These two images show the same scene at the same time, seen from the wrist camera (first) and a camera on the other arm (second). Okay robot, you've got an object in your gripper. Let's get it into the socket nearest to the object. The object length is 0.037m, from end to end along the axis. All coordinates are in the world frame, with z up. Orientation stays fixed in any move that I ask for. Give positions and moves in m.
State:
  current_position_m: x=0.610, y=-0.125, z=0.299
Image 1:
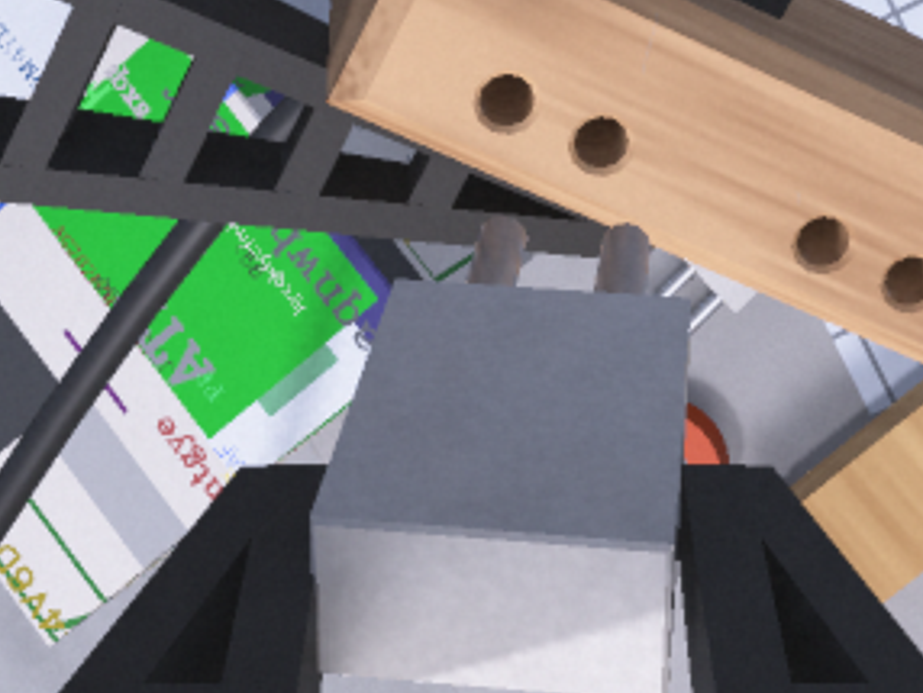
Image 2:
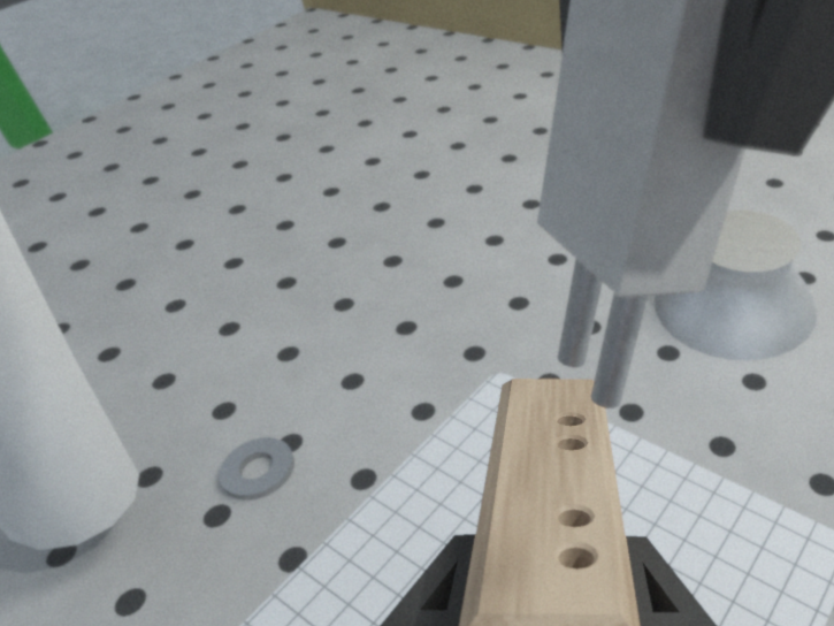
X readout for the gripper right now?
0.610 m
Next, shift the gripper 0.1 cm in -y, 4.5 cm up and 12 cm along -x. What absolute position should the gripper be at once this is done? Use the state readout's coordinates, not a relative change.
x=0.490, y=-0.126, z=0.344
